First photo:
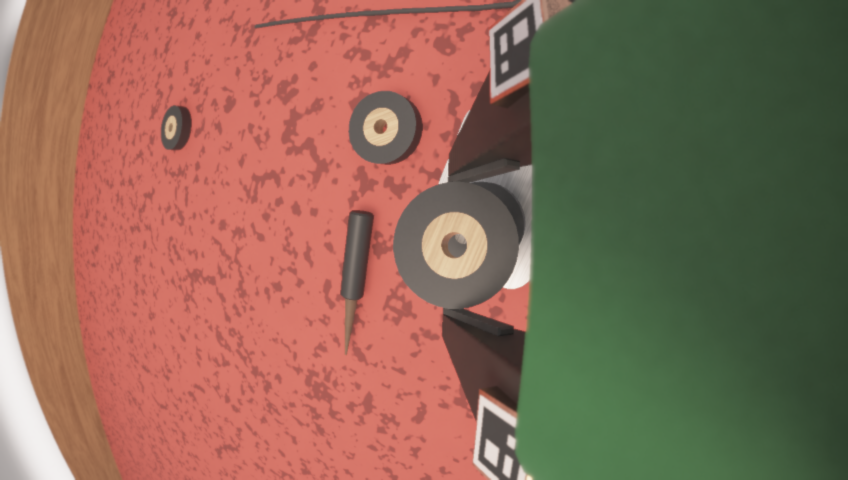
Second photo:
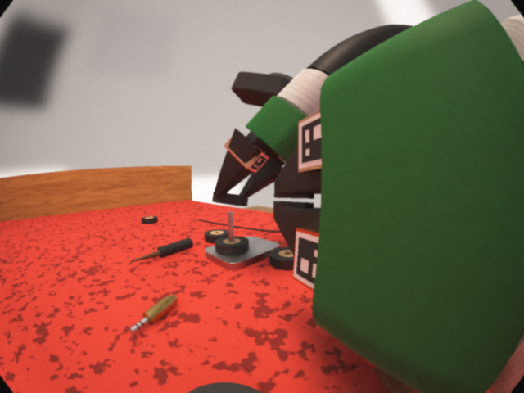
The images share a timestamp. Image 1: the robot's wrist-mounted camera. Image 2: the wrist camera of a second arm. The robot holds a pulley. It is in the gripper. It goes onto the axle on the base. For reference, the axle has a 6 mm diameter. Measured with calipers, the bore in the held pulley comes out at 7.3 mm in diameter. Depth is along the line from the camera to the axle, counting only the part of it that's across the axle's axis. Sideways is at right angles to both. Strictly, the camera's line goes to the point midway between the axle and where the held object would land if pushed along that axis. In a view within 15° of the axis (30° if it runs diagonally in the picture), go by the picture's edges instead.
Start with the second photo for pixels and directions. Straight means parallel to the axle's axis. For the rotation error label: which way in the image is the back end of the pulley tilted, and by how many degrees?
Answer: Right, 9°
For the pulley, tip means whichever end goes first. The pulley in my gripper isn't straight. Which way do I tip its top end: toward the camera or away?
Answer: Toward the camera.
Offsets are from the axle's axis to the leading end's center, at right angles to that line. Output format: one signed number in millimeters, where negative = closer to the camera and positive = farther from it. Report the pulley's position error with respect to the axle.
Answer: -2
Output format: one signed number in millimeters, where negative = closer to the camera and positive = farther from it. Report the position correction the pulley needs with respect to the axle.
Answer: 2
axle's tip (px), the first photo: (463, 234)
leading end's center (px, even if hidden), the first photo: (459, 245)
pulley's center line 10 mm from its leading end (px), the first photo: (454, 245)
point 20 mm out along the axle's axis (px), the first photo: (446, 244)
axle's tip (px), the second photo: (230, 212)
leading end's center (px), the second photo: (229, 204)
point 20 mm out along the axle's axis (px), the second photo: (229, 192)
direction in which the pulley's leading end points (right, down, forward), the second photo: [-0.13, 0.99, -0.03]
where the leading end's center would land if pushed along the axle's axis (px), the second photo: (229, 212)
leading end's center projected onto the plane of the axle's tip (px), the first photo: (465, 241)
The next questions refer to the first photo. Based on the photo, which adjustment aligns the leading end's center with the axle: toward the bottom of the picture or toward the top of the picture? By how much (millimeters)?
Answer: 2 mm up
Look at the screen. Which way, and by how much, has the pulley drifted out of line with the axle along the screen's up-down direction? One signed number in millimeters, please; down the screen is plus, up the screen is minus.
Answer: +2 mm
